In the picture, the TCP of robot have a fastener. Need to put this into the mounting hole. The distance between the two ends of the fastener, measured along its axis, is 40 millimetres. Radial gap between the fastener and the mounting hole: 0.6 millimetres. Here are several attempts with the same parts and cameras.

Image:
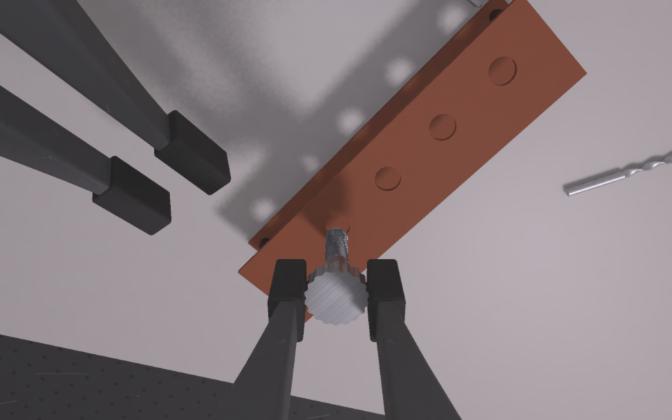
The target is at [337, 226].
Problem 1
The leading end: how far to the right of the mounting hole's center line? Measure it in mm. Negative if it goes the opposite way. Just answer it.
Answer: -0.3
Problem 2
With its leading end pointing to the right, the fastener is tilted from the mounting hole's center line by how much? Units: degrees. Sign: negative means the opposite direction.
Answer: 0

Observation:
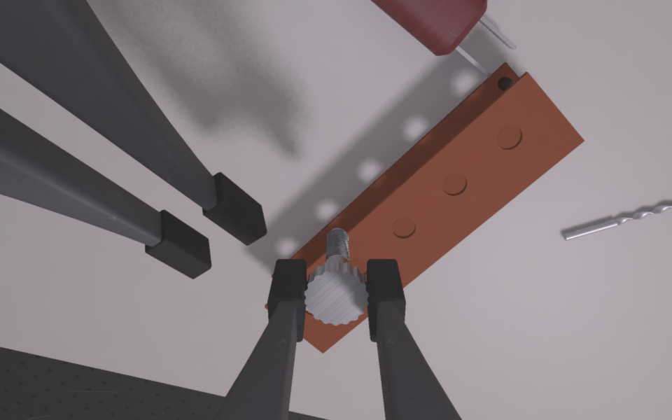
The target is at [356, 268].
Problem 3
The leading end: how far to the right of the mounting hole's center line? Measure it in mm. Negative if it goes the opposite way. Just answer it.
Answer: -6.8
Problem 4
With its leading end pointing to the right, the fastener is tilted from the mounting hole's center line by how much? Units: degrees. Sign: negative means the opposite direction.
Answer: 1

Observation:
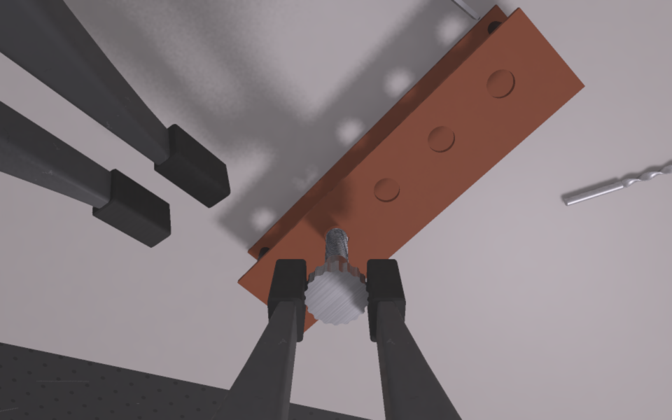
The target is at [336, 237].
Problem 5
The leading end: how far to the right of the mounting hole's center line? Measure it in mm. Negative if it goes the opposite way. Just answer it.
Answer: 0.0
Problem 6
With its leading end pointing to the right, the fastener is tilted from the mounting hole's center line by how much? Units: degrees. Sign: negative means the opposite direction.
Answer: 0
